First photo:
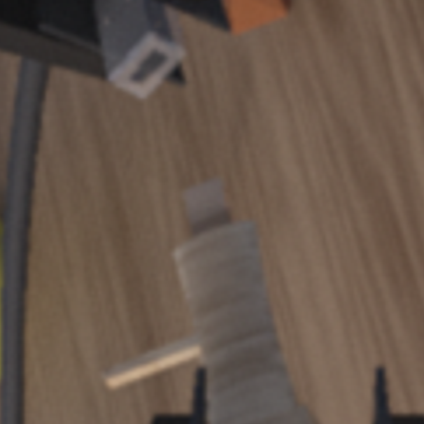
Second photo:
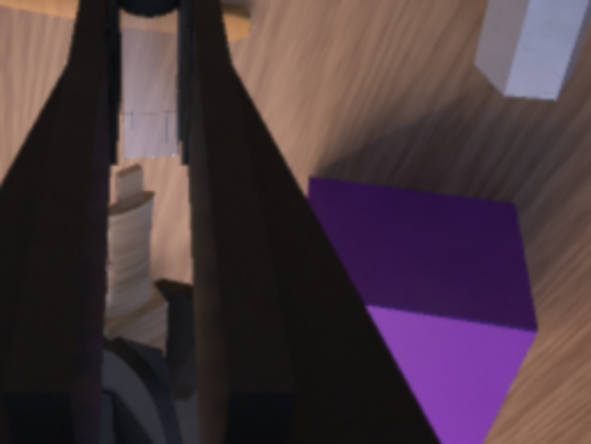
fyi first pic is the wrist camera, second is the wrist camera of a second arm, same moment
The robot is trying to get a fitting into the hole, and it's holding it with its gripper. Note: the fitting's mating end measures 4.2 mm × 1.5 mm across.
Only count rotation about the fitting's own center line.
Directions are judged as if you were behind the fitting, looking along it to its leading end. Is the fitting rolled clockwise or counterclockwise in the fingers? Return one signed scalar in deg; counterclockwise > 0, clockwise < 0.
20

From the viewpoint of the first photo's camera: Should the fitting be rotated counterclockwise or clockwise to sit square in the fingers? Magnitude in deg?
Clockwise, 20 deg
